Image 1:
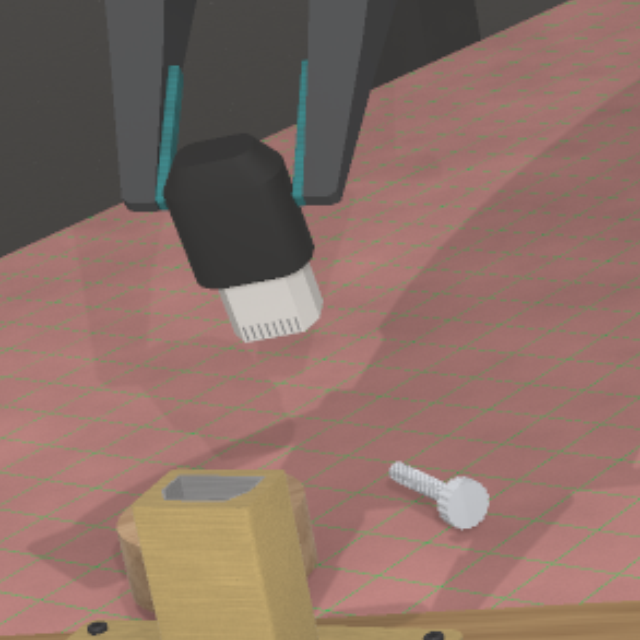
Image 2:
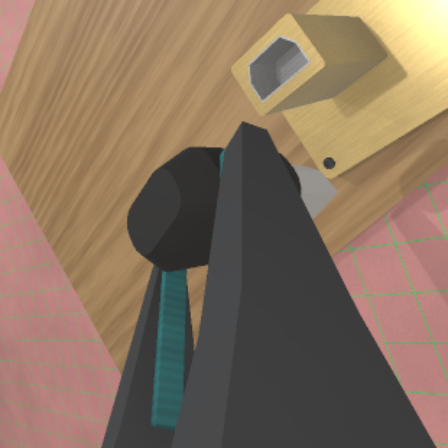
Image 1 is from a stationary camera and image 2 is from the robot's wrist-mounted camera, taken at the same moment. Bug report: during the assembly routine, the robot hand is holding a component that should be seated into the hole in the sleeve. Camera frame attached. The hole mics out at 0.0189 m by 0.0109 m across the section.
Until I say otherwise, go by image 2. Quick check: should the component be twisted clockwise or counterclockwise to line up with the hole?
clockwise

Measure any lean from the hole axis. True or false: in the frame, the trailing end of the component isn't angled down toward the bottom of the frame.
True

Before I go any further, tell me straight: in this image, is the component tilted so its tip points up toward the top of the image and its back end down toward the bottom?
No

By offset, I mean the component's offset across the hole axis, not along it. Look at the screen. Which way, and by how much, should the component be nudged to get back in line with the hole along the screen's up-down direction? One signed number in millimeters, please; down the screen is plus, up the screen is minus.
-34.8 mm

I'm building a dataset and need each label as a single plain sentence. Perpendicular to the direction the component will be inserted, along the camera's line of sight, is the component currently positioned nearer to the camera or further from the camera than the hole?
It is positioned nearer to the camera.

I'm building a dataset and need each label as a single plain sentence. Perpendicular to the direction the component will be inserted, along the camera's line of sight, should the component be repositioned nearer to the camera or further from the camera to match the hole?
It should be repositioned further from the camera.

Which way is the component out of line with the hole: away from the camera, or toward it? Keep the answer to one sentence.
It is out of line toward the camera.

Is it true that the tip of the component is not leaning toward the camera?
No

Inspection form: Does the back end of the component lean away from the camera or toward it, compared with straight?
The back end leans 3° away from the camera.

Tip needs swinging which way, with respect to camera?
Away from the camera.
